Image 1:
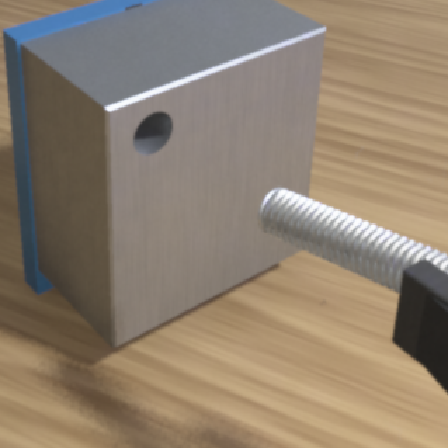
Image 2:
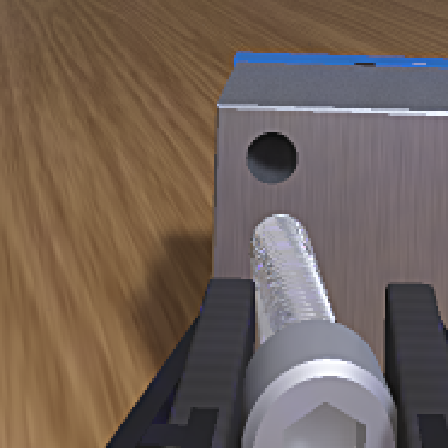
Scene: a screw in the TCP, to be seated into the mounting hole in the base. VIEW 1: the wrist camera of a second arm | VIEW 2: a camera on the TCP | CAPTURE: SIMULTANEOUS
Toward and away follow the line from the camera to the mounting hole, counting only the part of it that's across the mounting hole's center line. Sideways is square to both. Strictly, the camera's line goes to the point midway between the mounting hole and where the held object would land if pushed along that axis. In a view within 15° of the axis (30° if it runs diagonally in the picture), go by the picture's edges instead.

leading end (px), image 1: (272, 210)
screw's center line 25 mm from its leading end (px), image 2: (292, 307)
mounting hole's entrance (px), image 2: (272, 158)
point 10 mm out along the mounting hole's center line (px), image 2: (268, 176)
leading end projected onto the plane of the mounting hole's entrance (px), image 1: (166, 131)
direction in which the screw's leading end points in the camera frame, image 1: [-0.68, -0.25, 0.68]
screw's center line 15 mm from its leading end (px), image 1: (333, 236)
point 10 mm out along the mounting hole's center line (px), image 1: (180, 154)
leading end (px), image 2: (278, 244)
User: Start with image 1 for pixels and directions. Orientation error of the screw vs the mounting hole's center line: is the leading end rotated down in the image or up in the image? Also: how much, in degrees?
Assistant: 11 degrees down
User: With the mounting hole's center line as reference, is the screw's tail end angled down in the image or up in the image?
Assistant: up
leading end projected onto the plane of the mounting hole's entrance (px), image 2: (289, 163)
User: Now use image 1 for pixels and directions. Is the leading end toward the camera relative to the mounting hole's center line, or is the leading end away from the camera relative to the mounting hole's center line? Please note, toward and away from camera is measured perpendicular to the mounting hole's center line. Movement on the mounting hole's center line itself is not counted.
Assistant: away
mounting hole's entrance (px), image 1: (153, 133)
